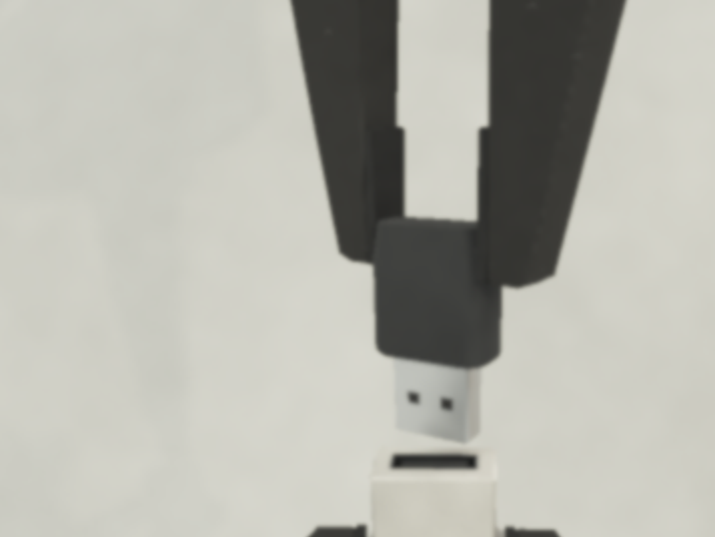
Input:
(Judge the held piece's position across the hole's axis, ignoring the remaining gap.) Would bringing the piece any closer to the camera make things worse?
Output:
No
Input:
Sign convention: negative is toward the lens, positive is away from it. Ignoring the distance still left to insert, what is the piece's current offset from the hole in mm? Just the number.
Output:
4.2
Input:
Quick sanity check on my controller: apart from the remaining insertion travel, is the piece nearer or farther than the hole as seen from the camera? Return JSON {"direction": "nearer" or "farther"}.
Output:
{"direction": "farther"}
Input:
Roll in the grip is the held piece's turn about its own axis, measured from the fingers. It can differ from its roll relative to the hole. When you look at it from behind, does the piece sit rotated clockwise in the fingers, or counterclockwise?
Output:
counterclockwise
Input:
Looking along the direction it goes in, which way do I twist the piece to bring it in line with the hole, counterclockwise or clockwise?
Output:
Twist it 25° counterclockwise.
